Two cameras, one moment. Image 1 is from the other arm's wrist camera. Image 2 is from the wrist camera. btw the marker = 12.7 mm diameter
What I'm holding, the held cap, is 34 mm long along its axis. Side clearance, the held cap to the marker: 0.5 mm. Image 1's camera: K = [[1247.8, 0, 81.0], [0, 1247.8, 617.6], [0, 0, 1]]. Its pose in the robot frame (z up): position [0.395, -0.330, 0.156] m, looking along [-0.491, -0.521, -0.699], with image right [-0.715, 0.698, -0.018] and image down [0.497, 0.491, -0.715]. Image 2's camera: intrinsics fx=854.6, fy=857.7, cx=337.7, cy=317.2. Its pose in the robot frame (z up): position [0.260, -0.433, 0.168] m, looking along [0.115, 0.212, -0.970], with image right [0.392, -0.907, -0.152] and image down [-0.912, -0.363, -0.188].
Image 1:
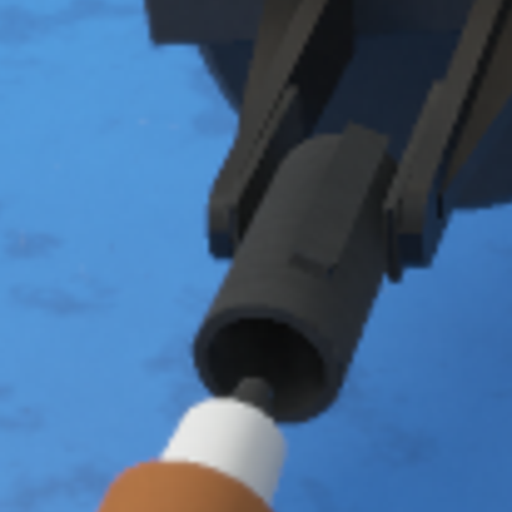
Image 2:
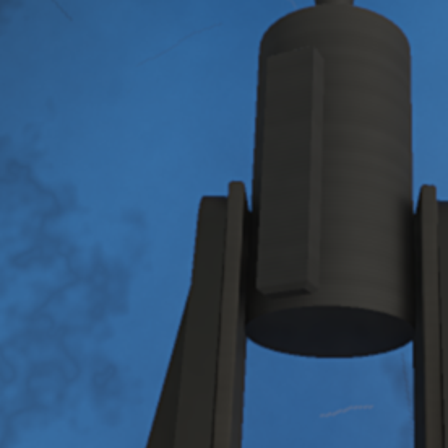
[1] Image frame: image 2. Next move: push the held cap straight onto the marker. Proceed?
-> Yes. It's lined up and straight, so push it straight on.
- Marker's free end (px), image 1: (255, 390)
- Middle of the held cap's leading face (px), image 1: (265, 367)
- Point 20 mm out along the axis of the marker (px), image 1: (304, 280)
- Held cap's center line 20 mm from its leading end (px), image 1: (313, 261)
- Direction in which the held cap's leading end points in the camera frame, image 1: [-0.37, 0.75, -0.55]
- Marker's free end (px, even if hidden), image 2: (333, 20)
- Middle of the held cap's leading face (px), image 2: (334, 53)
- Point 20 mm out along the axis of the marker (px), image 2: (331, 175)
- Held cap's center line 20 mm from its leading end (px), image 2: (332, 212)
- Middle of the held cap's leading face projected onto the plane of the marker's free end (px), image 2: (335, 21)
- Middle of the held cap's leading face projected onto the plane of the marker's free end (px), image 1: (254, 392)

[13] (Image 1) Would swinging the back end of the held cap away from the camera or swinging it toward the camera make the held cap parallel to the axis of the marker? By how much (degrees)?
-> 0°
